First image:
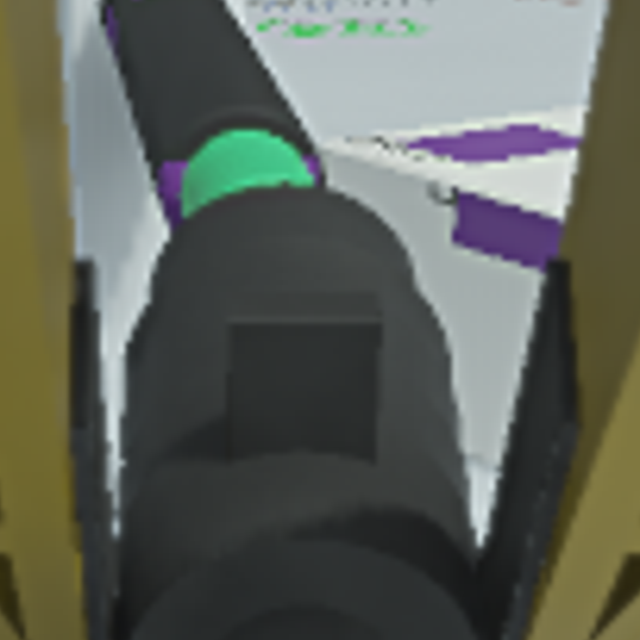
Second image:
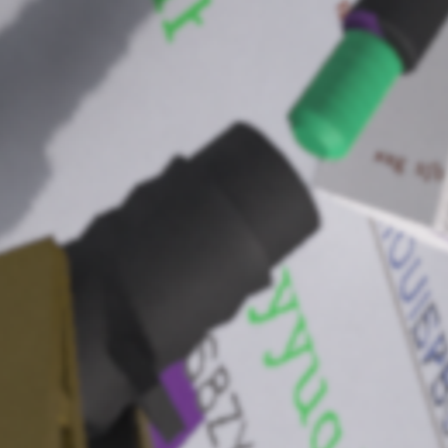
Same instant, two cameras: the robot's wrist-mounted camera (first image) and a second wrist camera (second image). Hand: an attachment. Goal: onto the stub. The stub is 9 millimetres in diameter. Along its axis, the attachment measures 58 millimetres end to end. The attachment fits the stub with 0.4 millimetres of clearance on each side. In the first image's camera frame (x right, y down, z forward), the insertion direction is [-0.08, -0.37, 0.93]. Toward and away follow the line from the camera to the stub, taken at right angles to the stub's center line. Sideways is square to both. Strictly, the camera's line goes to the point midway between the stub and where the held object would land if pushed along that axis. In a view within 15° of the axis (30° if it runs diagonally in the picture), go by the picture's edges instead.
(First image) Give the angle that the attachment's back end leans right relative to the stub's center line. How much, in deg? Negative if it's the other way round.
-10
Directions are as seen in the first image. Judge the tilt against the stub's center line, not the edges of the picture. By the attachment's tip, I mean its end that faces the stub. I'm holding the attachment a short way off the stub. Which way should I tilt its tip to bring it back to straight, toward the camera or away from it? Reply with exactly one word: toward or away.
away
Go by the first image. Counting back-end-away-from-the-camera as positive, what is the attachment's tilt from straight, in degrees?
12 degrees
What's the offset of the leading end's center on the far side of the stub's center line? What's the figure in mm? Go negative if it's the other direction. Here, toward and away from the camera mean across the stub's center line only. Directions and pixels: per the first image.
+1.5
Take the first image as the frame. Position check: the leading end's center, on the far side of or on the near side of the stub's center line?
Far side
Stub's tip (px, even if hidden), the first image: (271, 251)
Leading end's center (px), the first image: (282, 299)
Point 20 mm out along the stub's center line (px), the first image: (310, 337)
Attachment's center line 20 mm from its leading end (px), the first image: (291, 481)
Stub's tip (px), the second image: (309, 143)
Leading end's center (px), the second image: (277, 173)
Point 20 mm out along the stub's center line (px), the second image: (224, 267)
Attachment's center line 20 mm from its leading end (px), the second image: (155, 273)
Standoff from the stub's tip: 5.7 mm
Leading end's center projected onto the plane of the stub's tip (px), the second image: (300, 140)
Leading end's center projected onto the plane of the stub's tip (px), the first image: (272, 275)
